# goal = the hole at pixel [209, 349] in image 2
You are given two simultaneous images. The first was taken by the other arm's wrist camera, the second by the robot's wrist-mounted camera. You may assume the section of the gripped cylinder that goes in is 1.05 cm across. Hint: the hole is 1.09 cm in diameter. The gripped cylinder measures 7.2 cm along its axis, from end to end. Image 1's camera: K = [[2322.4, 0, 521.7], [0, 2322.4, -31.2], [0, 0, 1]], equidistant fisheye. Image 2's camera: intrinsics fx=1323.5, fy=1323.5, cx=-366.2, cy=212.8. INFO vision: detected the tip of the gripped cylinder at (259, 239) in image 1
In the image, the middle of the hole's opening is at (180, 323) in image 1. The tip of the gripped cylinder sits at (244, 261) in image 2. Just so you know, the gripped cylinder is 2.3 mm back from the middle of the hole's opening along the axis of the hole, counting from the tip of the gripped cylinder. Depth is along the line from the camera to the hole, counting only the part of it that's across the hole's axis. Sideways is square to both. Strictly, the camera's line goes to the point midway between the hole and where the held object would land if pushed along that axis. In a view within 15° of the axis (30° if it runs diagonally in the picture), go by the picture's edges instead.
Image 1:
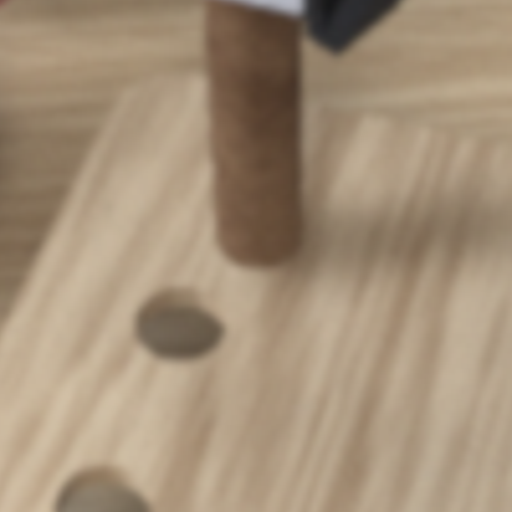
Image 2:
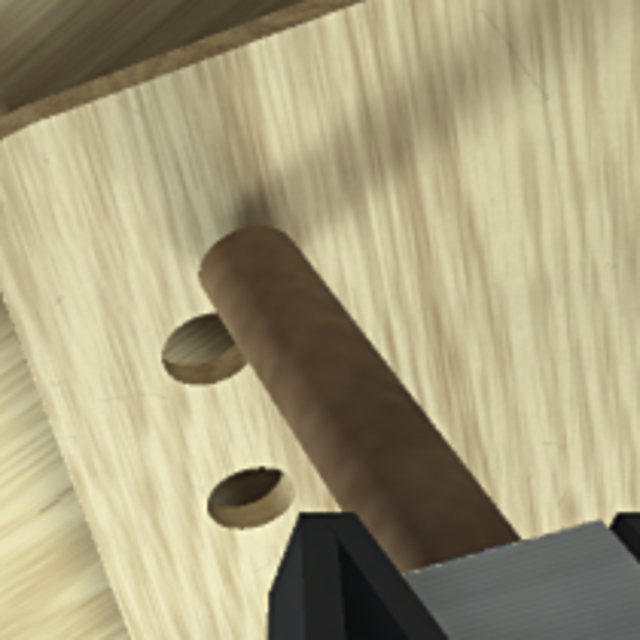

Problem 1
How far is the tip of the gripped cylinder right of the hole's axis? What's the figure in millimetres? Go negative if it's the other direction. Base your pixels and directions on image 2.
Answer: 8.1
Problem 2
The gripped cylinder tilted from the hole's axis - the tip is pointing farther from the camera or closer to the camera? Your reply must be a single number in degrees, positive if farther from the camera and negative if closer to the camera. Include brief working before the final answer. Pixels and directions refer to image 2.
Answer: Tip at (244, 261)
50 mm back along its center line: (498, 627)
If it were straight, that would be at (495, 631)
The difference has a component of 2.5 px closer to the camera
At about 8.05 px/mm, that's 2.5 / 8.05 = 0.3 mm
Its back end leans asin(0.3 / 50) = 0° that way
Answer: 0
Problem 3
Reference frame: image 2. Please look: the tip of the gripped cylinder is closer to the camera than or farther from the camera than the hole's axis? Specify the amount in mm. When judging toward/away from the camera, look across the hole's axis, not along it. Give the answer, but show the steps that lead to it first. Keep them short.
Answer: Image 2: tip at (244, 261), hole at (209, 349)
Image 1: tip at (259, 239), hole at (180, 323)
Let g be the gap along the axis, d the offset away from image 2's camera, and s the offset to the right in image 2
s ≈ 8.1 mm
In image 2 it looks -6.8 mm out along the axis: 0.7 g + 0.72 d - 0.02 s = -6.8
In image 1 it looks 9.2 mm out along the axis: 0.59 g - 0.79 d - 0.16 s = 9.2
Solving: g = 2.4 mm, d = -11.5 mm
Answer: Closer, 11.5 mm
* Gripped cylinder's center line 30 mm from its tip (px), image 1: (254, 69)
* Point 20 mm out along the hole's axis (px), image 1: (170, 217)
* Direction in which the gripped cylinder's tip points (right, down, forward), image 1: [-0.07, 0.71, 0.70]
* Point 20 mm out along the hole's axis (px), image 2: (279, 470)
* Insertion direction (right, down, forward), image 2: [0.00, -0.54, 0.84]
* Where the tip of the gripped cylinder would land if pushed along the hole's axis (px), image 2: (236, 249)
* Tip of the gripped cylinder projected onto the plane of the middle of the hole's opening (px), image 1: (259, 251)
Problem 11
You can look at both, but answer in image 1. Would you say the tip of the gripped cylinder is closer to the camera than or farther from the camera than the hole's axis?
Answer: Farther
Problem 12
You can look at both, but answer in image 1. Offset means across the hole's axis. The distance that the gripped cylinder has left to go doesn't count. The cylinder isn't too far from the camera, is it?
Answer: Yes, it is.
